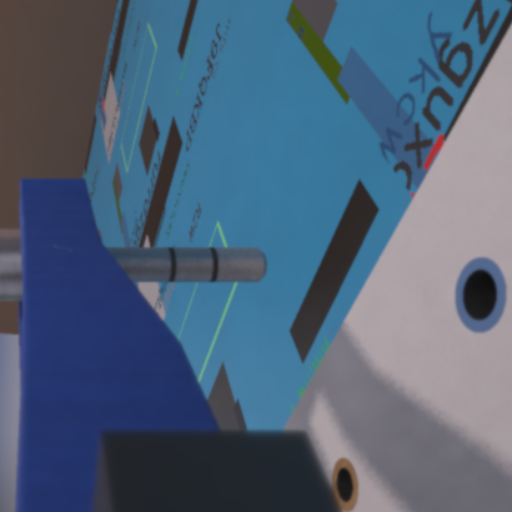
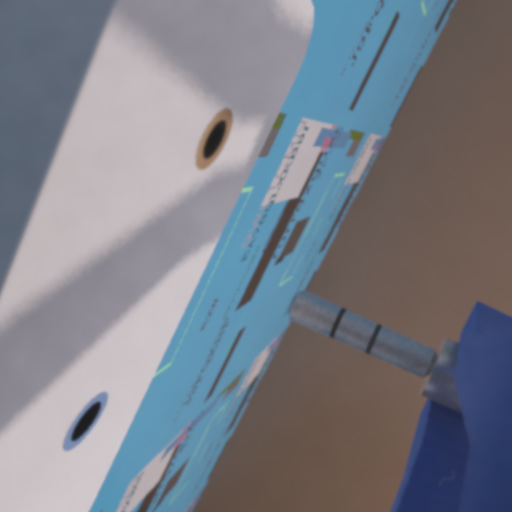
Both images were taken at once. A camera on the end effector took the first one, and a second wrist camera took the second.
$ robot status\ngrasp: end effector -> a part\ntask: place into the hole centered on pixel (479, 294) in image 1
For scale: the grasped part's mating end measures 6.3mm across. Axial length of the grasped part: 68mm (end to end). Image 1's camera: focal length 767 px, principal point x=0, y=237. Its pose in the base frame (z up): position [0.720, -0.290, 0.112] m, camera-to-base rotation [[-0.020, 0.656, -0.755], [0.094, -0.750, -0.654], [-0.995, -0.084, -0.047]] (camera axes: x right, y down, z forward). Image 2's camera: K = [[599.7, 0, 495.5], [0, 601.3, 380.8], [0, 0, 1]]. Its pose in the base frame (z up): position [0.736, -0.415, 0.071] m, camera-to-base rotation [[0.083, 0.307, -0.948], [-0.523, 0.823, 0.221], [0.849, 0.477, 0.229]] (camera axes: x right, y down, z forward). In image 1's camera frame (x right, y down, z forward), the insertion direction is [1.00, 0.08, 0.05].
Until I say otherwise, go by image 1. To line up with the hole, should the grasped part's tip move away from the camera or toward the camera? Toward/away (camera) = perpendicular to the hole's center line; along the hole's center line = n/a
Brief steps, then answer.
Image 1: tip at x=263, y=264, hole at x=479, y=294
Image 2: tip at x=292, y=302, hole at x=86, y=421
Let g be the gap along the axis, d the offset away from image 1's camera, and s the offset downward in image 1
s ≈ -1.8 mm
In image 1 it looks 33.7 mm out along the axis: 0.82 g + 0.57 d + 0.01 s = 33.7
In image 2 it looks -35.7 mm across the axis (down is positive): -0.96 d - 0.27 s = -35.7
Solving: g = 14.9 mm, d = 37.7 mm
Answer: Toward
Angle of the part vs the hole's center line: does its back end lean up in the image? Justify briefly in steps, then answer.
Tip at x=263, y=264
30 mm back along its center line: x=98, y=264
If it were straight, that would be at x=100, y=251
The difference has a component of 13.8 px down in the image
At about 5.52 px/mm, that's 13.8 / 5.52 = 2.5 mm
Its back end leans asin(2.5 / 30) = 5° that way, so its tip points up in the image
Answer: No
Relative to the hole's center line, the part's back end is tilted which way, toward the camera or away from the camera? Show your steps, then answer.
Tip at x=263, y=264
30 mm back along its center line: x=98, y=264
If it were straight, that would be at x=100, y=251
The difference has a component of 1.4 px away from the camera
At about 0.98 px/mm, that's 1.4 / 0.98 = 1.4 mm
Its back end leans asin(1.4 / 30) = 3° that way, so its tip points toward the camera
Answer: Away
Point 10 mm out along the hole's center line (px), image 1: x=407, y=288
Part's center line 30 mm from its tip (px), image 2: x=432, y=365
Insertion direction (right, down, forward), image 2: [-0.85, -0.48, -0.23]
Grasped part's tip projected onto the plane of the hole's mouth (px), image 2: x=219, y=262
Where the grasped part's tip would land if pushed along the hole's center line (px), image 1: x=342, y=271
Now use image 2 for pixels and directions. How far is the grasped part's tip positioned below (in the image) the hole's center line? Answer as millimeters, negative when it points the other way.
-33.4
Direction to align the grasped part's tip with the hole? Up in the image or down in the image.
Down
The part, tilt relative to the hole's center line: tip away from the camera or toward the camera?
Away
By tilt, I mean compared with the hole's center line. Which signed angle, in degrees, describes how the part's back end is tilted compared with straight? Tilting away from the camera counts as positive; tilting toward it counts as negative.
-3°
